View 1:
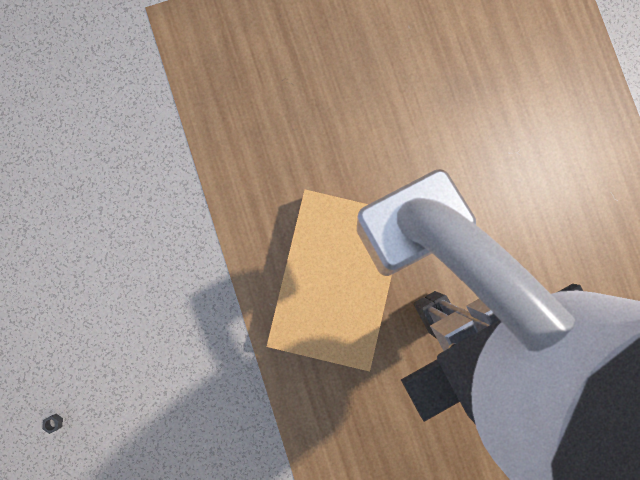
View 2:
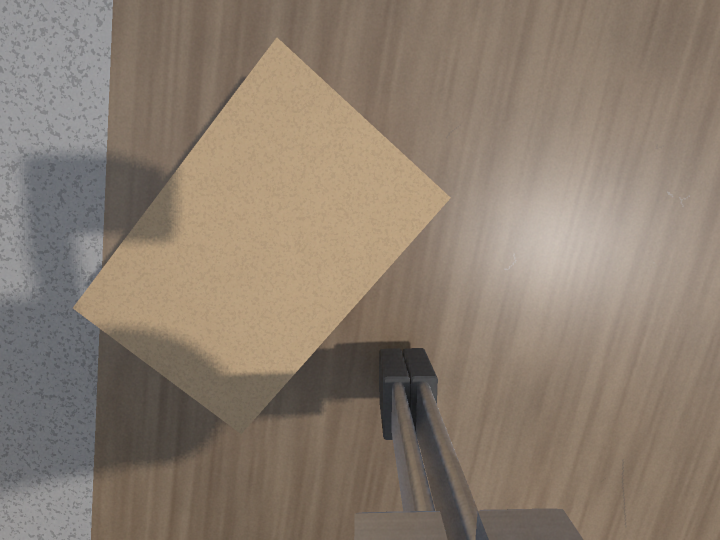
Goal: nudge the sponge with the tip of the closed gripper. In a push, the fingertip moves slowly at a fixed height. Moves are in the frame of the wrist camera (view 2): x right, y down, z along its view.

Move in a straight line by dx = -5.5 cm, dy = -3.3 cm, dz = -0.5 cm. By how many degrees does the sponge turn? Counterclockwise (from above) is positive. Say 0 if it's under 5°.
-30

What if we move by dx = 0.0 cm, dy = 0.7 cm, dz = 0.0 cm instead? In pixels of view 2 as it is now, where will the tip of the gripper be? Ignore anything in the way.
[401, 395]

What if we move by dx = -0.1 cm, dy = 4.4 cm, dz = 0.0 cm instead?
[400, 490]

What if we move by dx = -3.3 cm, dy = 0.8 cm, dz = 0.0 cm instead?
[314, 395]

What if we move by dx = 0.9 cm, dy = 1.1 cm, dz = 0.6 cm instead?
[420, 396]
